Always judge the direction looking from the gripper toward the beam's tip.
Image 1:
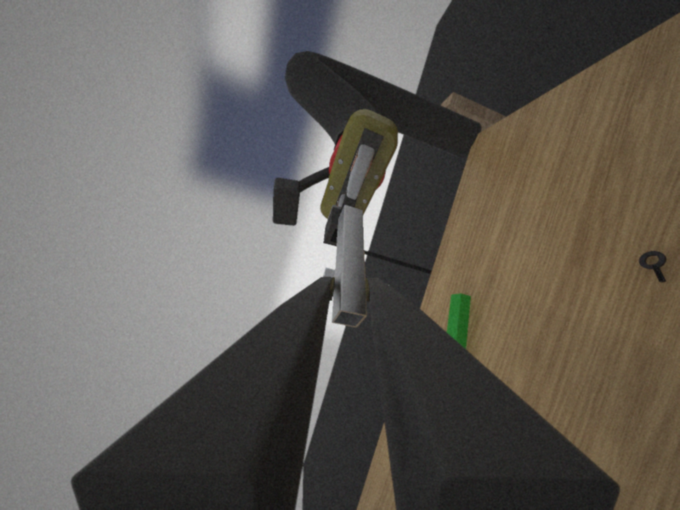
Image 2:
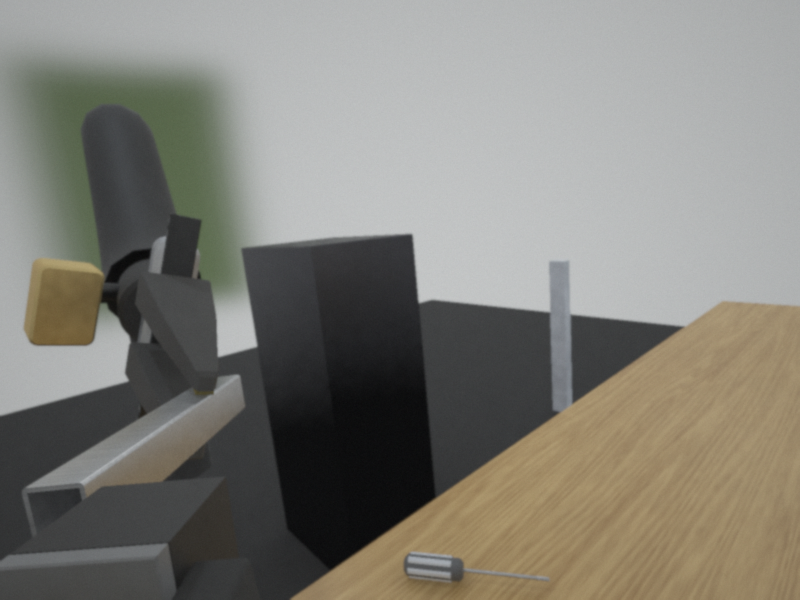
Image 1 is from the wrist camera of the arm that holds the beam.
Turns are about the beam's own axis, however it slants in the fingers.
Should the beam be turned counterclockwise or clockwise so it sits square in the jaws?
Counterclockwise
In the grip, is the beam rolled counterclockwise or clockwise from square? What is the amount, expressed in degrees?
Clockwise, 20 degrees
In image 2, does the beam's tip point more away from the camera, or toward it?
Toward
